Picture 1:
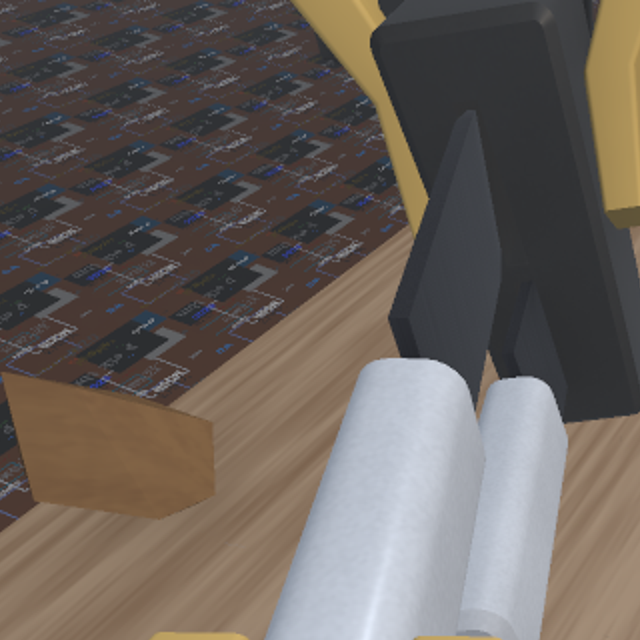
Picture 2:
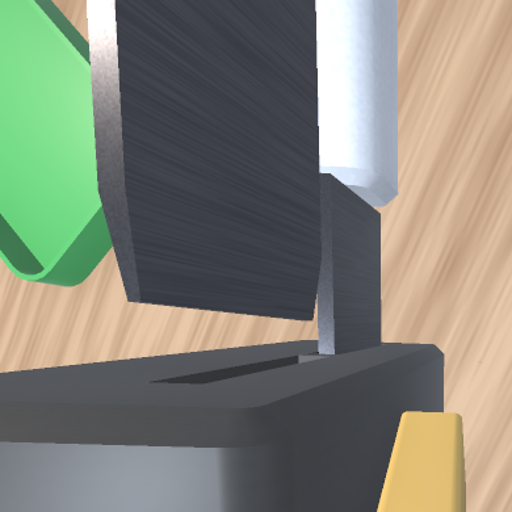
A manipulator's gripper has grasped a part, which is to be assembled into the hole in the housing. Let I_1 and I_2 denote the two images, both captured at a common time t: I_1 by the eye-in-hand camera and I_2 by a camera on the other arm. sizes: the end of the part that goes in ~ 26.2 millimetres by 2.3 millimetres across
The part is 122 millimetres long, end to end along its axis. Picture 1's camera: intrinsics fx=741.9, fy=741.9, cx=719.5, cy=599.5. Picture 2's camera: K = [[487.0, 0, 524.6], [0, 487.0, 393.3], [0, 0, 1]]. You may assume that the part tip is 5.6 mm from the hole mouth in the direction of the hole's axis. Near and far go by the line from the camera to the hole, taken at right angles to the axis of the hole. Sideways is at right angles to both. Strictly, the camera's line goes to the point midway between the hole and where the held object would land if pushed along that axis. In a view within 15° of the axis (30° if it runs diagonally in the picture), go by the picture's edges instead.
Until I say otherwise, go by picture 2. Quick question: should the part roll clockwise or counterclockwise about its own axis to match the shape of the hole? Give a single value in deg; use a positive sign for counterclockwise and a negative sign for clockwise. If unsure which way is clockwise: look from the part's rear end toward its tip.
10
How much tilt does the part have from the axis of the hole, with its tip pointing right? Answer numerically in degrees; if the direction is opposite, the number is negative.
-1
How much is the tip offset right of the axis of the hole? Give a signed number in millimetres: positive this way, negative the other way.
-1.7
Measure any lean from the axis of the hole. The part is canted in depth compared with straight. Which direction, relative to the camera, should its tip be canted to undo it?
Away from the camera
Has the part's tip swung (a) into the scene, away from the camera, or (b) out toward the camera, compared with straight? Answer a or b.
b
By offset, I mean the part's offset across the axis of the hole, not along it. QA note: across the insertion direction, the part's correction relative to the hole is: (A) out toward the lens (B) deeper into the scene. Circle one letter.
B
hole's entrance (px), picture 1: (493, 190)
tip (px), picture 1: (485, 185)
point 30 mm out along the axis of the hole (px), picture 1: (463, 264)
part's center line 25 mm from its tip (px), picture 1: (467, 258)
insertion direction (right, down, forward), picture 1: [-0.04, -0.75, 0.66]
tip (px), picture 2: (242, 313)
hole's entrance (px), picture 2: (263, 365)
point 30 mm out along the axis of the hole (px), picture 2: (249, 66)
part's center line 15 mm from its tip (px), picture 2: (236, 160)
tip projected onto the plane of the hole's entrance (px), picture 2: (244, 368)
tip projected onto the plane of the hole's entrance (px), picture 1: (490, 173)
